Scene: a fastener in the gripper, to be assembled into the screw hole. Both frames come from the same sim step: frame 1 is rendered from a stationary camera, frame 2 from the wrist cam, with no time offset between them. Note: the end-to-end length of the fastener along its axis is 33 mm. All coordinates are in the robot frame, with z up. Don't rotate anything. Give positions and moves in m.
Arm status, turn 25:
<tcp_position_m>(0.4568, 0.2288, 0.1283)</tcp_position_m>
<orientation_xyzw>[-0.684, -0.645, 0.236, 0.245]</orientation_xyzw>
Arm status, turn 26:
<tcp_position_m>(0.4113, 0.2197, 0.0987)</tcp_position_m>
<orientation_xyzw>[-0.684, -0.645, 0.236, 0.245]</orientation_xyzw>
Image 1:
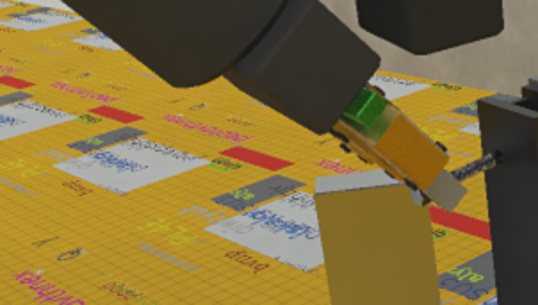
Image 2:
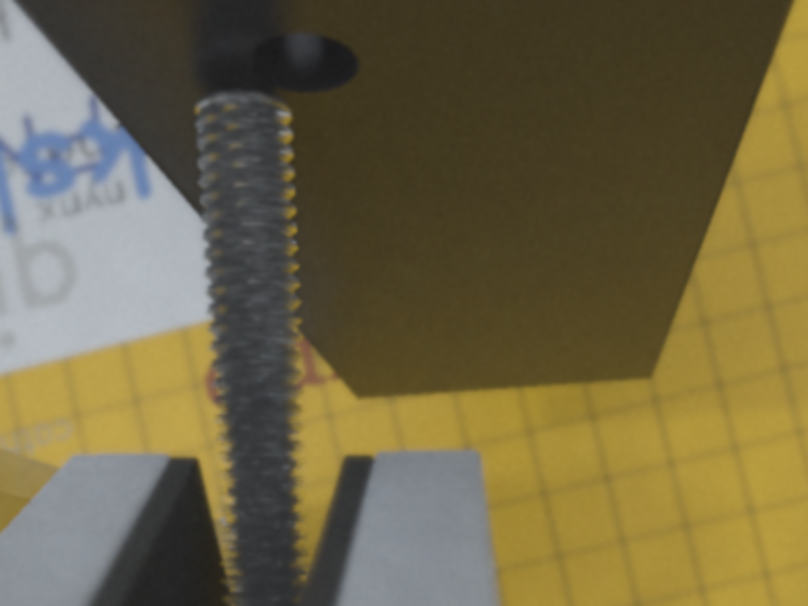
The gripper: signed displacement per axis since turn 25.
(-0.0455, -0.0091, -0.0296)
